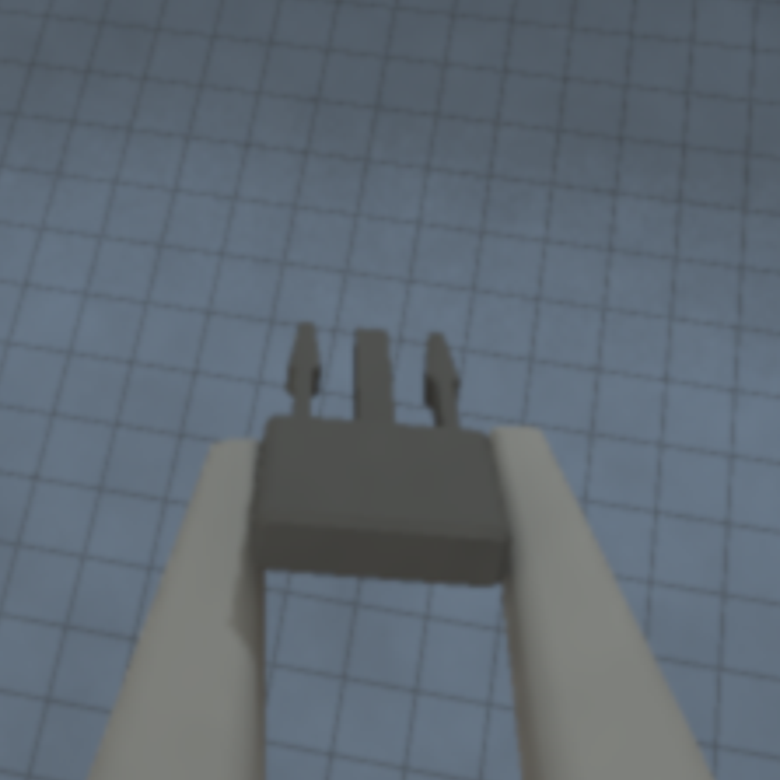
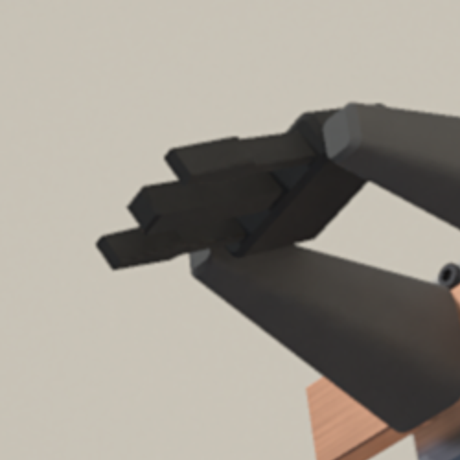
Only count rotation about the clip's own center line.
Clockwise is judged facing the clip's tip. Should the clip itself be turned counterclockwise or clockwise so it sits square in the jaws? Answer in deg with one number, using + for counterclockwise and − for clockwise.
-8.5
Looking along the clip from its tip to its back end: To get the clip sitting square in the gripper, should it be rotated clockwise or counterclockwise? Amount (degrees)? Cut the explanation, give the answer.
clockwise, 8.5°
